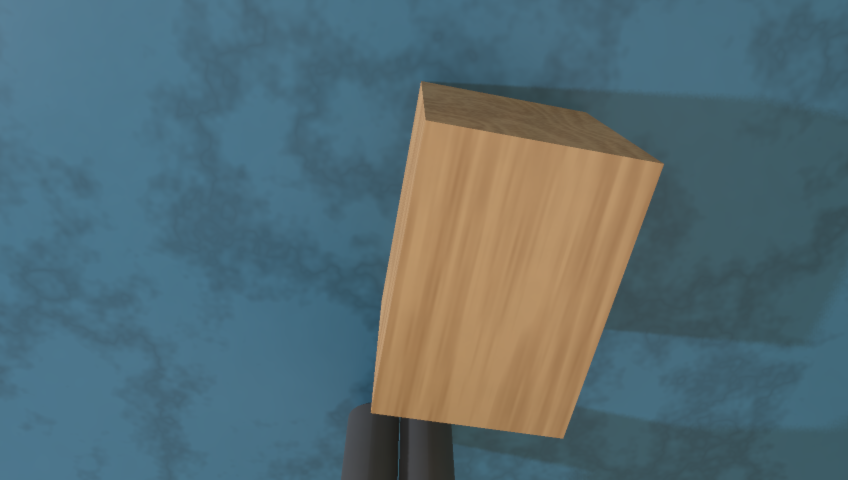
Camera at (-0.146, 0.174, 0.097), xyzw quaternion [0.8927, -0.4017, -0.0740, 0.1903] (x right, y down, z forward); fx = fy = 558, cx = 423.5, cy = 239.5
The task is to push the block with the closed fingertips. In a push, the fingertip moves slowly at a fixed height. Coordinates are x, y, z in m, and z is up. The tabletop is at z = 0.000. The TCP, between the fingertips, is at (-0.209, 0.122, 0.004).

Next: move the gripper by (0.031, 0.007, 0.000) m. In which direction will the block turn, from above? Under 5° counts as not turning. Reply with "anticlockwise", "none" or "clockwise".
anticlockwise

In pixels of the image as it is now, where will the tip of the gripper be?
(477, 307)

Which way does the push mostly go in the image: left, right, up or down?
up

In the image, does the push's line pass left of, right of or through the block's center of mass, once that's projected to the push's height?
Right of it

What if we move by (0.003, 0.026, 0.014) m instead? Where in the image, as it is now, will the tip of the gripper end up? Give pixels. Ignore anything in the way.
(297, 389)
